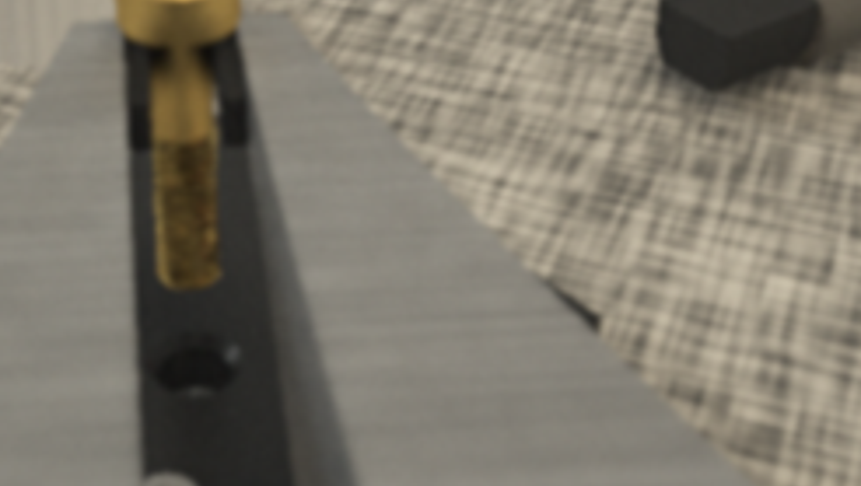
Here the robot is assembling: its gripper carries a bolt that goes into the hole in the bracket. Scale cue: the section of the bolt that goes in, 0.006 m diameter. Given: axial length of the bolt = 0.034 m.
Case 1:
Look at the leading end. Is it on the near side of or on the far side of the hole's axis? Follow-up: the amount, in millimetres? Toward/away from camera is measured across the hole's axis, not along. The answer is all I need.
far side, 4.6 mm
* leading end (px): (189, 273)
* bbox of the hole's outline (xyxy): [157, 338, 232, 388]
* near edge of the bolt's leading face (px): (190, 291)
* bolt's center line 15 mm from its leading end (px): (184, 143)
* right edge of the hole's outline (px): (232, 362)
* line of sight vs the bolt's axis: 52.8°
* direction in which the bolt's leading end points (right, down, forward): [0.05, 0.90, 0.44]
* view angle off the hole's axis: 49.2°
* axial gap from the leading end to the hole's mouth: 7.3 mm
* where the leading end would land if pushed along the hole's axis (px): (191, 332)
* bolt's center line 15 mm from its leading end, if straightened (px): (185, 144)
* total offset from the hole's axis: 4.6 mm
